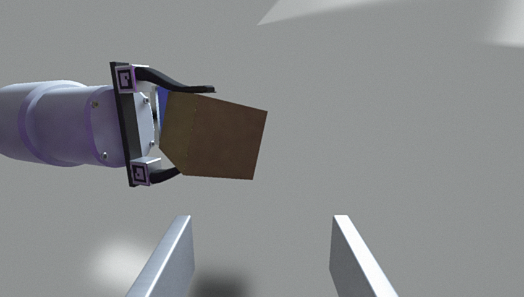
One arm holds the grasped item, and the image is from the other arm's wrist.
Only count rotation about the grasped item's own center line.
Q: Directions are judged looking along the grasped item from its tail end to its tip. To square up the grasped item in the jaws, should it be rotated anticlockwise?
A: no

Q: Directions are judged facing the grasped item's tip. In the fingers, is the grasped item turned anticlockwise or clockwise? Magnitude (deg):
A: 16 deg clockwise

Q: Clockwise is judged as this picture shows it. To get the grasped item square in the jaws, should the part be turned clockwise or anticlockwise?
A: anticlockwise
